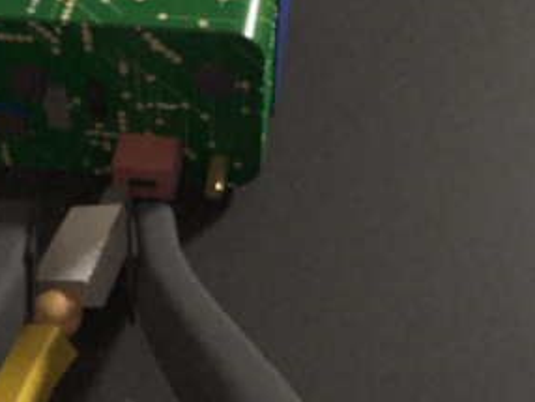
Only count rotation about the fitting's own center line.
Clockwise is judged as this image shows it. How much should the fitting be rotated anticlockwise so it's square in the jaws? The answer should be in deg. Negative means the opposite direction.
-30
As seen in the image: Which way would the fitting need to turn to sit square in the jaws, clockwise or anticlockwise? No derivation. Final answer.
Clockwise
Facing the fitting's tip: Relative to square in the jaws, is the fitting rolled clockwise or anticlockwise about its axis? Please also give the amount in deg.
Clockwise, 30 degrees
